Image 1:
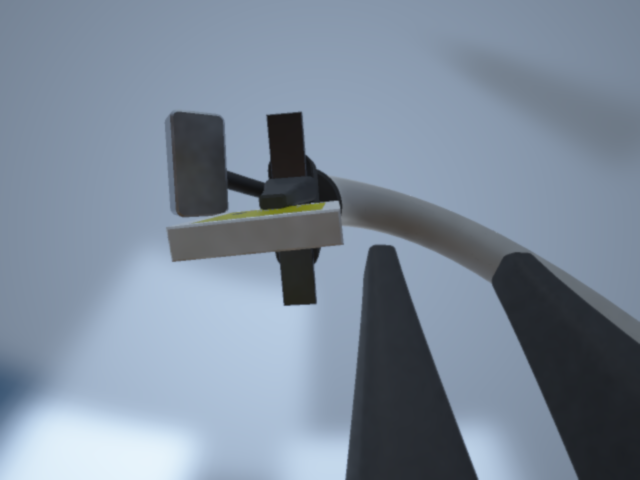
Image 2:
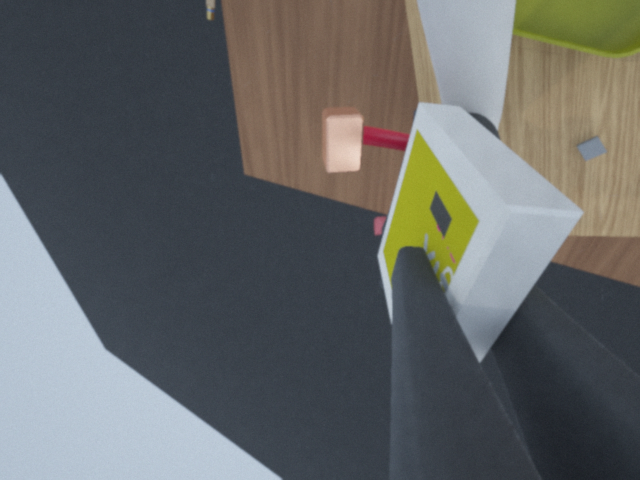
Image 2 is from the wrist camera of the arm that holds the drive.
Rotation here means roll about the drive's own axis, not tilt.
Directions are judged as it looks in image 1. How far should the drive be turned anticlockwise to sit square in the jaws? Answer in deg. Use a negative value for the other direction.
-2.1
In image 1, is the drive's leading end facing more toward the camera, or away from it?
Toward
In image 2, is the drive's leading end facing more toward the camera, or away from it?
Away
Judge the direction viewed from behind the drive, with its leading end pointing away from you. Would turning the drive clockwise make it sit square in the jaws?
No
